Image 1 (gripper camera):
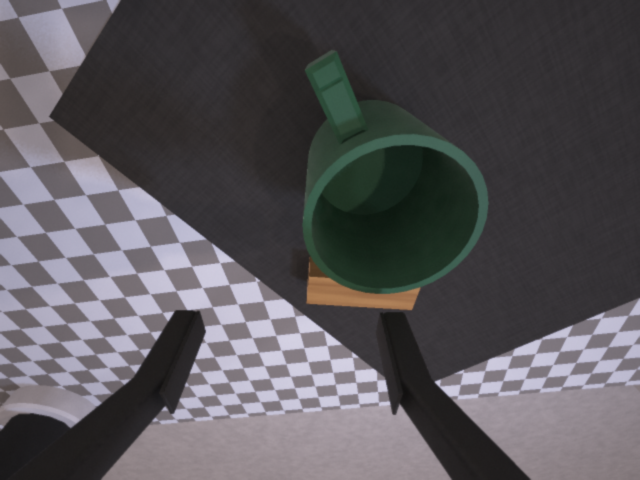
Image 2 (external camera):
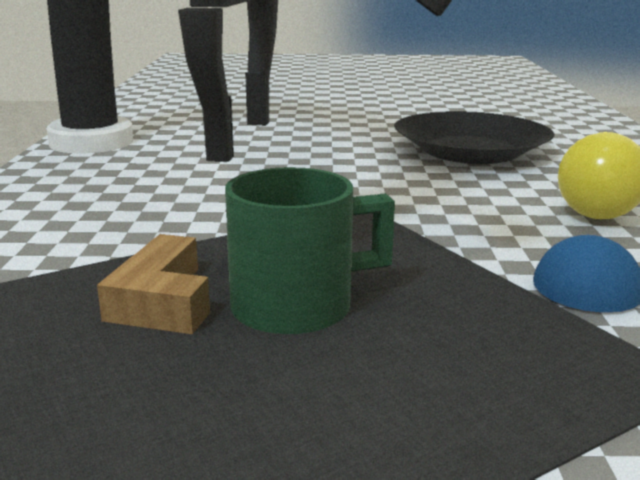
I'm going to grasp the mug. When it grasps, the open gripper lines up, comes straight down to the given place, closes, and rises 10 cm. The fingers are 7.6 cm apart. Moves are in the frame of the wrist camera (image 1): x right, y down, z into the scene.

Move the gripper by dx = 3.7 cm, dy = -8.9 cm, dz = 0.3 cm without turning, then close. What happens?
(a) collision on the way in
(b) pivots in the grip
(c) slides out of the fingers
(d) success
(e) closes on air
d

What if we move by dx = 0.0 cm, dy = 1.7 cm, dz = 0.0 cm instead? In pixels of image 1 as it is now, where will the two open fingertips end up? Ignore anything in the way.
(203, 360) and (377, 361)

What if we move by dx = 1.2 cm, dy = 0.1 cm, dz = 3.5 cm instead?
(250, 305) and (386, 306)

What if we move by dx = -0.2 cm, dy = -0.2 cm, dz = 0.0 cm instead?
(199, 317) and (373, 318)

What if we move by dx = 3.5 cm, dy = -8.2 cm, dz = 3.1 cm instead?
(290, 154) and (429, 156)

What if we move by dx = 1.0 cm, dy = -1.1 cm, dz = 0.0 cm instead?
(226, 295) and (399, 297)

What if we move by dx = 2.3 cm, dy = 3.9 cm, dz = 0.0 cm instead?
(257, 411) and (430, 411)

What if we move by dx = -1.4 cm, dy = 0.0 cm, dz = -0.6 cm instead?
(165, 325) and (348, 326)
